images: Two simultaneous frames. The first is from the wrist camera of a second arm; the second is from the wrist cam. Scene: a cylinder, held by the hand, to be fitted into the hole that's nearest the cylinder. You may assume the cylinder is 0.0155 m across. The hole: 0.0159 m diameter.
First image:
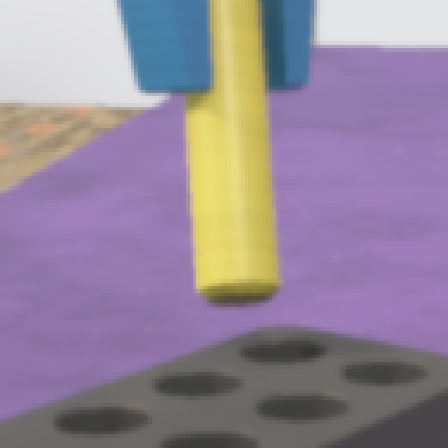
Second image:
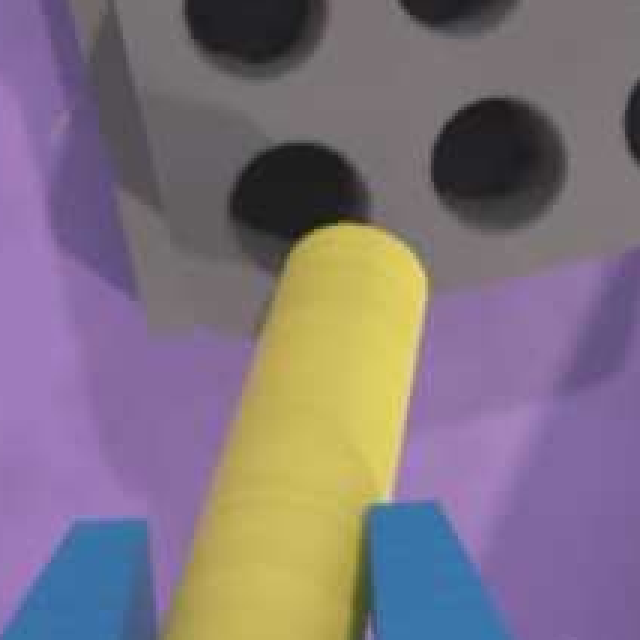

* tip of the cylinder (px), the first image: [239, 299]
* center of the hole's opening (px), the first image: [283, 350]
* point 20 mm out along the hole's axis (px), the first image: [279, 247]
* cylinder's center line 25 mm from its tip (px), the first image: [230, 170]
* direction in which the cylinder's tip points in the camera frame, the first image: [0.09, 0.99, -0.14]
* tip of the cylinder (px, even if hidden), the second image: [357, 275]
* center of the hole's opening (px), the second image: [299, 211]
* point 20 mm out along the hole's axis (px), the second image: [314, 247]
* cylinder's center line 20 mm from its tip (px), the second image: [326, 397]
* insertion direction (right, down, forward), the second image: [-0.14, -0.12, 0.98]
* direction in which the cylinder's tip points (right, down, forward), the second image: [0.13, -0.49, 0.86]
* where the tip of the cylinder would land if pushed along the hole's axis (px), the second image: [347, 256]
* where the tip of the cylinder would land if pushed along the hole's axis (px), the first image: [242, 350]
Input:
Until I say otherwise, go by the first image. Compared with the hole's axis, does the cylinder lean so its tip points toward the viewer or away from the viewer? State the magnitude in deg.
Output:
28° toward
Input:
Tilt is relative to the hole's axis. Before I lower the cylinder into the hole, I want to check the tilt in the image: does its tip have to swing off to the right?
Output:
No
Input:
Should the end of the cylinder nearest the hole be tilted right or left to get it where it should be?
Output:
left
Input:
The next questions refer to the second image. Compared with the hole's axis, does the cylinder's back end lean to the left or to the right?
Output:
left
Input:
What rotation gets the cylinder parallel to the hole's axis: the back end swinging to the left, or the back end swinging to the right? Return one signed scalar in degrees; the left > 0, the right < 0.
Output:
-15
